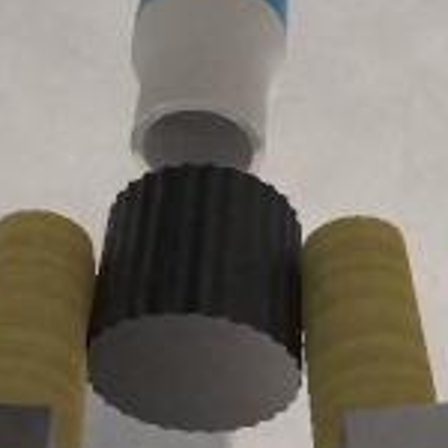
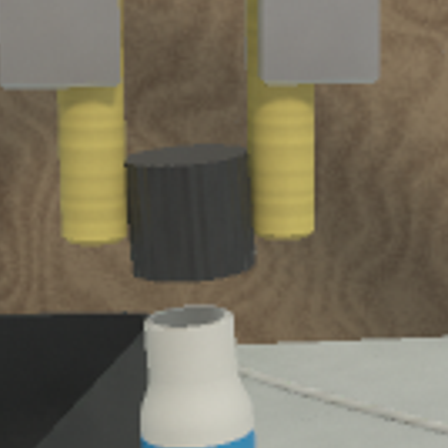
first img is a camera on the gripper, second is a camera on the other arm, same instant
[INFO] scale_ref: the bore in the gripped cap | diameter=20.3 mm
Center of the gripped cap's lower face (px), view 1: (204, 231)
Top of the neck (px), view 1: (197, 151)
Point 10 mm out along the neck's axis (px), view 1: (191, 203)
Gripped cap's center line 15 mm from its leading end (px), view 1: (196, 321)
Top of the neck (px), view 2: (188, 317)
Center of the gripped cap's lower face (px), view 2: (194, 267)
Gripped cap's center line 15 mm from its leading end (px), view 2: (188, 196)
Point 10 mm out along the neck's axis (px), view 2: (184, 270)
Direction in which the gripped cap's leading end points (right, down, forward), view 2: [0.06, 0.97, 0.23]
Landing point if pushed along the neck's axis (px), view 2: (198, 320)
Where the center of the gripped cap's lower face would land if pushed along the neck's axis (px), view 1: (210, 171)
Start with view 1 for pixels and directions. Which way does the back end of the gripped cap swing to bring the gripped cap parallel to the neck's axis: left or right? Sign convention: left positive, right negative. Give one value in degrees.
0
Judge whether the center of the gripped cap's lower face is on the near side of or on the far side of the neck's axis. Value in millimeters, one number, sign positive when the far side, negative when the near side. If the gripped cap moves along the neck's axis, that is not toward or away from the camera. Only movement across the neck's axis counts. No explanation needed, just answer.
3.7
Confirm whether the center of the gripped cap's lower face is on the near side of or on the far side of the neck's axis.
Far side
